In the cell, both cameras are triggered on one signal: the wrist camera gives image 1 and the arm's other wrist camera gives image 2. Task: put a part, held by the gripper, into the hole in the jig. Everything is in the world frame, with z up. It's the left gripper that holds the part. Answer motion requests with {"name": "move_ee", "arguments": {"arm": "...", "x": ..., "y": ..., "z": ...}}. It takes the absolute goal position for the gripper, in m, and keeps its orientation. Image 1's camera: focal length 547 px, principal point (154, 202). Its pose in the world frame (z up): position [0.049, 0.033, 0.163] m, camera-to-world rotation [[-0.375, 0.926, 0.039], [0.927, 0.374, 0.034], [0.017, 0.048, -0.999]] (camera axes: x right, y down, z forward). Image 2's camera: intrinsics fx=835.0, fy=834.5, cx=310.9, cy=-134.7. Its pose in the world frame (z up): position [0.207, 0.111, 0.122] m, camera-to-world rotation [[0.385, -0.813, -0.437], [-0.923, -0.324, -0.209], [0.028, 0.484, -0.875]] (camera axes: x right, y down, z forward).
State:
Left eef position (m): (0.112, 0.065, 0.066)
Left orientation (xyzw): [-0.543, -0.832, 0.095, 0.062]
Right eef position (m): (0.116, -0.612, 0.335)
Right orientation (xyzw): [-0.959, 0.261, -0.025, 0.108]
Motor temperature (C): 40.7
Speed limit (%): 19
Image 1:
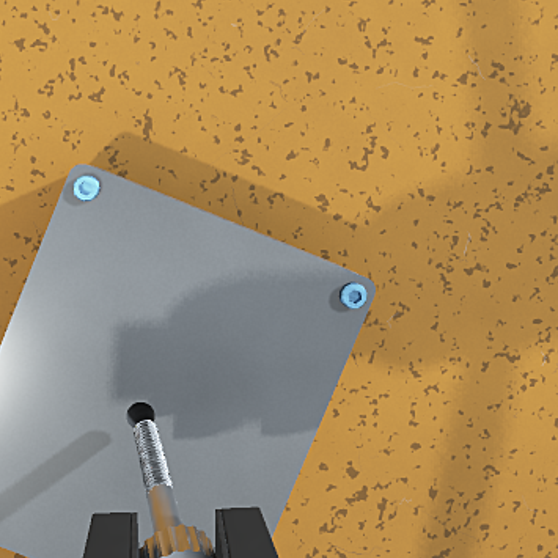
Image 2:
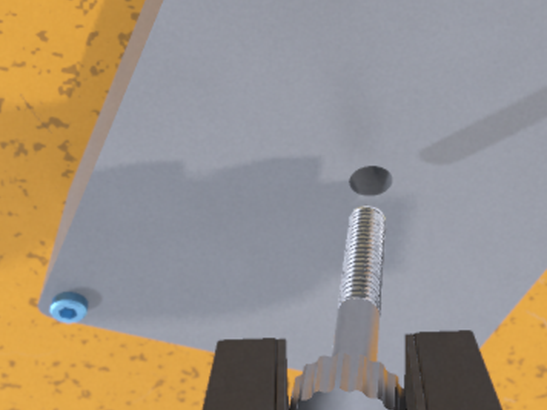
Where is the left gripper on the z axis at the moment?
0.066
